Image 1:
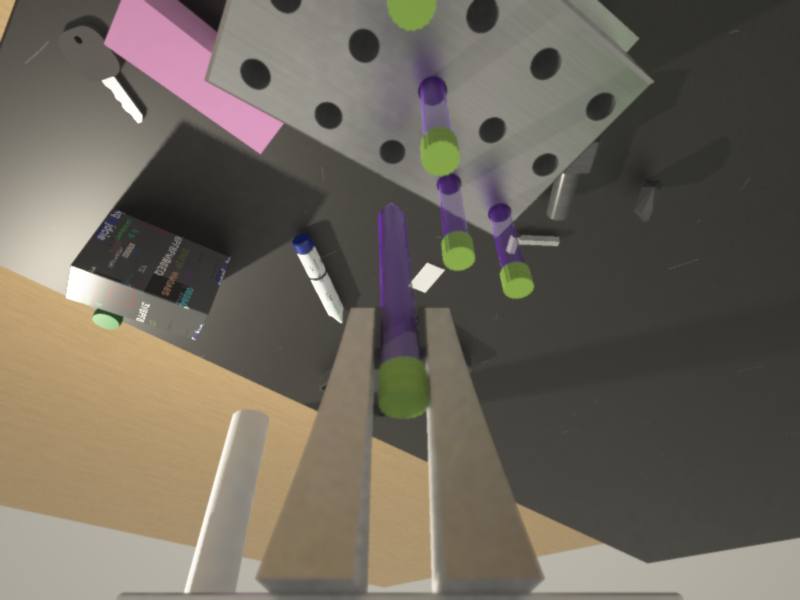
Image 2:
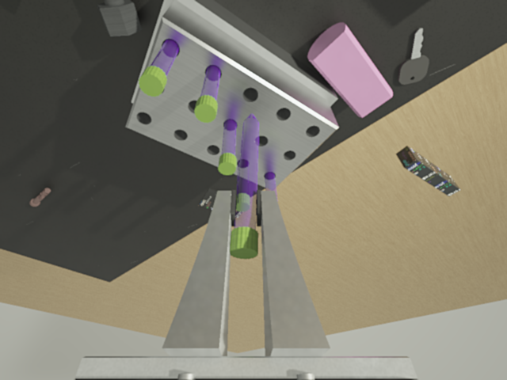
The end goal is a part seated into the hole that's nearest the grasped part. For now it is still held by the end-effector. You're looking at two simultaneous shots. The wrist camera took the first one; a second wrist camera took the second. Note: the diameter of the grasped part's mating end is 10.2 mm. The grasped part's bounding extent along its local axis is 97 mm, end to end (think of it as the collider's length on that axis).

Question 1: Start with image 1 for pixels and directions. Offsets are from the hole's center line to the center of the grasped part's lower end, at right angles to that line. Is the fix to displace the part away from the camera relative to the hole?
No

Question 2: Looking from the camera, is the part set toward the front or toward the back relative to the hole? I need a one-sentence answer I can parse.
It is set toward the back.

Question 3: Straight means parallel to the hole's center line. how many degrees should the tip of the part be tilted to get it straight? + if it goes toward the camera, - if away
+6°

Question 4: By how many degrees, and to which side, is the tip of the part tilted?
3° to the left

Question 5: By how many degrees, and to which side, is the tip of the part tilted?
3° to the left
